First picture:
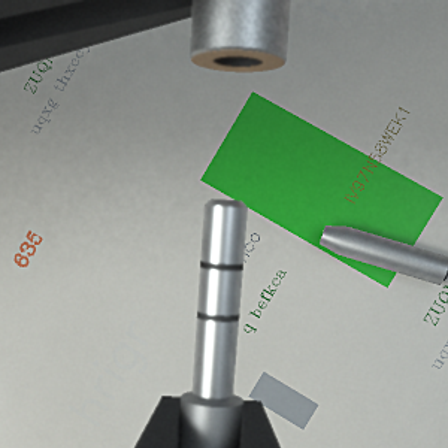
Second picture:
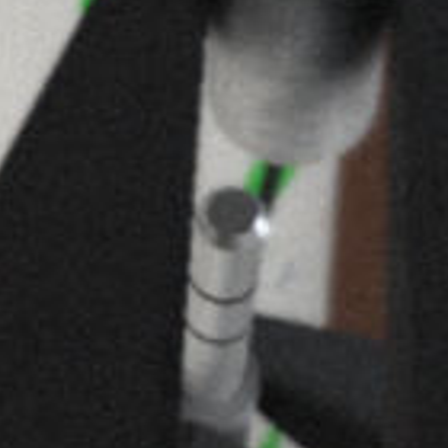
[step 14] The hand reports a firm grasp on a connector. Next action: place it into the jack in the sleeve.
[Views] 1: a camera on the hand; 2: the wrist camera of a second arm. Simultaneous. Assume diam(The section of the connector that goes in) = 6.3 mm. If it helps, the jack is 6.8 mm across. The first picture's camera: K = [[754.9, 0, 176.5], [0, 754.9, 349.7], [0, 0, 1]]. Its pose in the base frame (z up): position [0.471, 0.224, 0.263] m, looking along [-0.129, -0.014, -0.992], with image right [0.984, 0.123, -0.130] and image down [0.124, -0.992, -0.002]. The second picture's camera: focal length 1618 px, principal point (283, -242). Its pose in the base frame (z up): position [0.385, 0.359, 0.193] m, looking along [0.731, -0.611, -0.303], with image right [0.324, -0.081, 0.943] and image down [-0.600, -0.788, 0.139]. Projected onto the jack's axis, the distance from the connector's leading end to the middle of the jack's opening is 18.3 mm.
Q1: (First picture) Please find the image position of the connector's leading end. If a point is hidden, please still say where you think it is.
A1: (226, 199)
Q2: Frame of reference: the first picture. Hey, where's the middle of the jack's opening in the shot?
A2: (237, 61)
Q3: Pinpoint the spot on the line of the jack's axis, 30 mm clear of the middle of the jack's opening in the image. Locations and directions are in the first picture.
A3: (225, 282)
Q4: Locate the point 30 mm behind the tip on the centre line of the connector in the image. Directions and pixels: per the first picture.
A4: (212, 398)
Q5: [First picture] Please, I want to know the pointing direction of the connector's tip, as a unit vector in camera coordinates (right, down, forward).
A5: [0.06, -0.98, -0.20]
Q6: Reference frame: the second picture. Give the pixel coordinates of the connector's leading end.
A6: (232, 212)
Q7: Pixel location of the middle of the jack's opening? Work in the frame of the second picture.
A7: (292, 93)
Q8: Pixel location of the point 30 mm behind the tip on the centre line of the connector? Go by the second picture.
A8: (210, 375)
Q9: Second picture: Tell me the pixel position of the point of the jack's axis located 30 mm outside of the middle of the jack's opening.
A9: (277, 287)
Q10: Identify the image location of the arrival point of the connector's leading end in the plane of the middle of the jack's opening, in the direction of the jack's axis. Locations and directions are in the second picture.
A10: (236, 86)
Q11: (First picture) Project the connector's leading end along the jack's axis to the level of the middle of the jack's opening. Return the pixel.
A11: (233, 68)
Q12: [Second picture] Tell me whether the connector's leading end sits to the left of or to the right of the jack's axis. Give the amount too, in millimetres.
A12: left, 4 mm
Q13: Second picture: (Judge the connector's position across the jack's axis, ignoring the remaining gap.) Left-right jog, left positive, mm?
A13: -4 mm
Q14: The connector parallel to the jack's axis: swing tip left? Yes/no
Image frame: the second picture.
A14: yes
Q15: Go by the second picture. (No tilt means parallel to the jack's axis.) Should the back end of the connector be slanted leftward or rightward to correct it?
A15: It should be slanted rightward.
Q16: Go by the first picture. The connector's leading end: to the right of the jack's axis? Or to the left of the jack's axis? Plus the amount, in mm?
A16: left, 1 mm
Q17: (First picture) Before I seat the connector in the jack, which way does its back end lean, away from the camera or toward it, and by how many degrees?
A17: Away from the camera, by 3 degrees.
